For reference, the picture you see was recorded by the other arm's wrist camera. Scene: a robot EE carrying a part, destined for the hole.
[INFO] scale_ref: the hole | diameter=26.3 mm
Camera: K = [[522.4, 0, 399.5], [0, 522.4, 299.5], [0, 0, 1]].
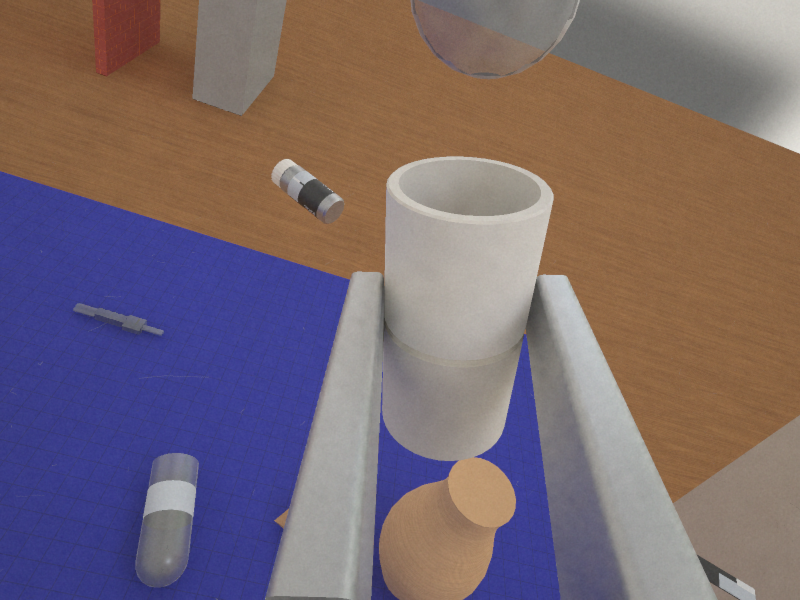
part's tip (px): (485, 75)
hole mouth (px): (469, 184)
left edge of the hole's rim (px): (399, 178)
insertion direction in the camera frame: [-0.03, 0.82, 0.57]
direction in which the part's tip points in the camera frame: [-0.01, 0.82, 0.57]

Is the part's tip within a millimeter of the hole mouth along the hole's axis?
no
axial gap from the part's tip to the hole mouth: 20.2 mm
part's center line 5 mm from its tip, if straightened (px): (489, 40)
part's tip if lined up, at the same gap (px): (482, 68)

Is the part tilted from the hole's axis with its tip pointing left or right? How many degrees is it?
right, 1 degree

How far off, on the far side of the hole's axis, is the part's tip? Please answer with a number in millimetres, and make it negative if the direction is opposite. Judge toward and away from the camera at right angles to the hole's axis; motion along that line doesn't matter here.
-5.3

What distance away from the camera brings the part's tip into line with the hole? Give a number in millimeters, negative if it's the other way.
5.3
